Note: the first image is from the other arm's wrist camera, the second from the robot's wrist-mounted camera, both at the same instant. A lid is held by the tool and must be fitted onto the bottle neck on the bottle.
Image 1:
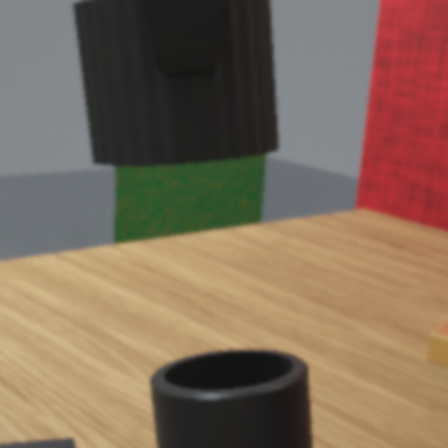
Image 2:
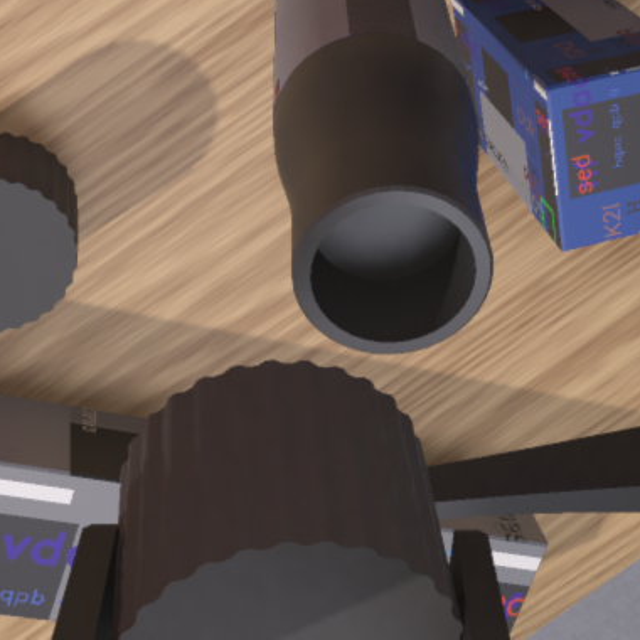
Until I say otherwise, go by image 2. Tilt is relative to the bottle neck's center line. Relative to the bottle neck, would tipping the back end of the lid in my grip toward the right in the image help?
No
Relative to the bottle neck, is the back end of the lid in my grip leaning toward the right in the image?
Yes
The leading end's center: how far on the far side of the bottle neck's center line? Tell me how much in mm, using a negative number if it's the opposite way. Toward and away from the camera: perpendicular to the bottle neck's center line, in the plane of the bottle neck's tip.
2
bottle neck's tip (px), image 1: (229, 369)
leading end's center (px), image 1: (186, 155)
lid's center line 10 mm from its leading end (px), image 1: (181, 98)
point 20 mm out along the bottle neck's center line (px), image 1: (219, 256)
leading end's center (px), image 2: (274, 480)
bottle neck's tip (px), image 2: (393, 275)
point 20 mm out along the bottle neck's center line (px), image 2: (405, 365)
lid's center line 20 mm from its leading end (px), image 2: (286, 619)
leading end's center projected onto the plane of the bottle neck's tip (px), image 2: (276, 293)
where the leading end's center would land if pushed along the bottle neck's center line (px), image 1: (204, 348)
